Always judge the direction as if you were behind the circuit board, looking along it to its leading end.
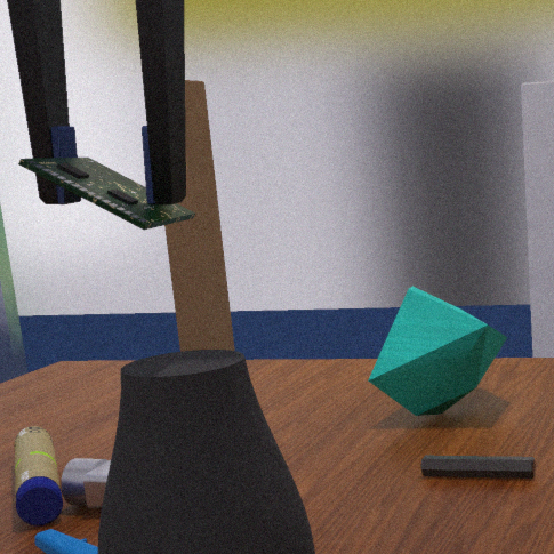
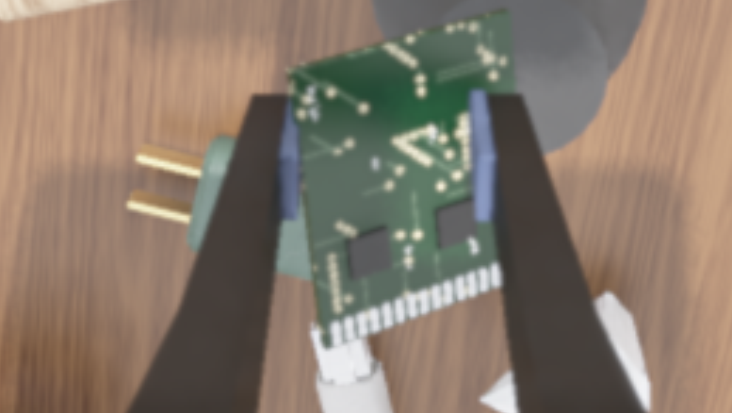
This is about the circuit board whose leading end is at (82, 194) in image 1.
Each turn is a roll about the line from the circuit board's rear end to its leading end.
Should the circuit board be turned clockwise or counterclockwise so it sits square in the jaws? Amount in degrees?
clockwise, 28°
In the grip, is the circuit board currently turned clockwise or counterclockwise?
counterclockwise
